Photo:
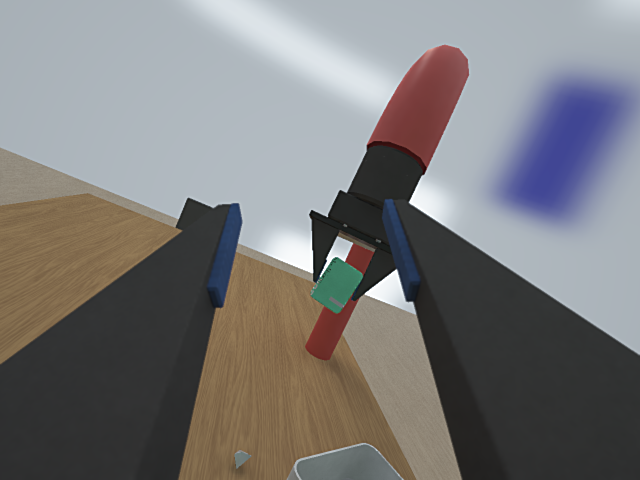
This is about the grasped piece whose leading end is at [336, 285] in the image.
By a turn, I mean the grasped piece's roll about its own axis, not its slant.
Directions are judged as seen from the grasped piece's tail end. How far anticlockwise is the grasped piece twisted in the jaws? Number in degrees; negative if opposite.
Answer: 8
